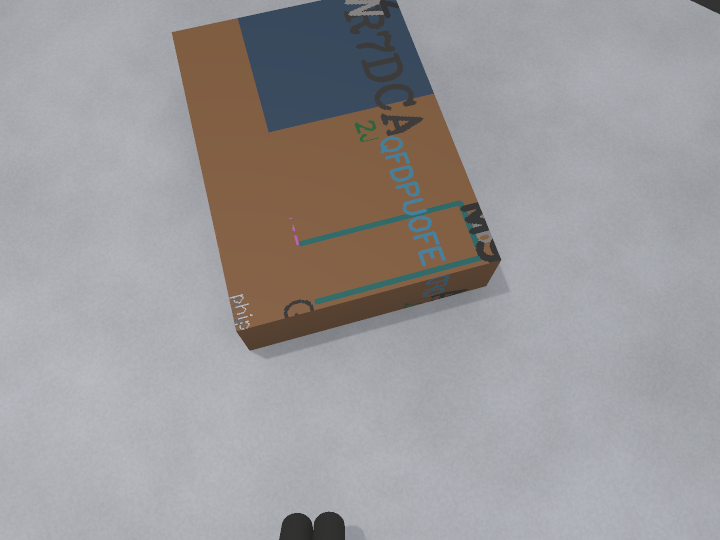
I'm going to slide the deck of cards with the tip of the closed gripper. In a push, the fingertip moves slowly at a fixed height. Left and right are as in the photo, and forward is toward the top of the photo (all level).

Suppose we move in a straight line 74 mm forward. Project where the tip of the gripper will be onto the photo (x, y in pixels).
[323, 227]

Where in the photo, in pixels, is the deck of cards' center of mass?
[324, 155]

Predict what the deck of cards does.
It slides along with almost no turn.
